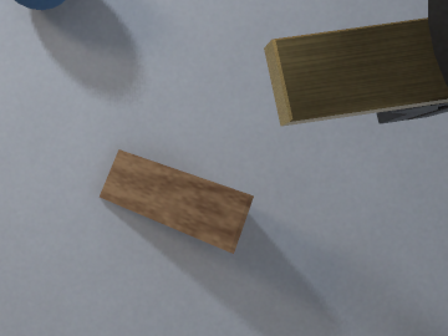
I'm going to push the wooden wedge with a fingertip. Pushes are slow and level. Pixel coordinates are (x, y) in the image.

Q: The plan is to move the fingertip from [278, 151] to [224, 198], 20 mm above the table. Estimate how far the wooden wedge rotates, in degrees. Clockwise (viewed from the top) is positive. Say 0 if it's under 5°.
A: 18
